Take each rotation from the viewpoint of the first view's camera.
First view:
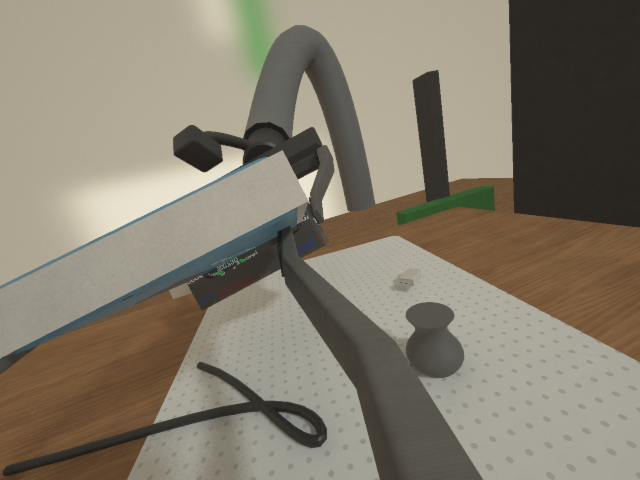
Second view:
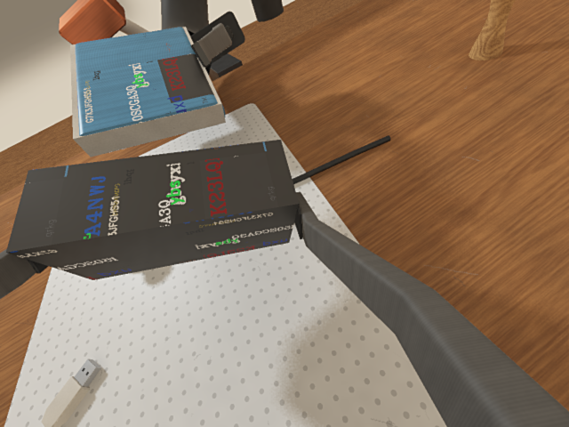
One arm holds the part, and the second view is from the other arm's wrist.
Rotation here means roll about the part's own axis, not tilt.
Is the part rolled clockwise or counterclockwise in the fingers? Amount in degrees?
counterclockwise, 20°
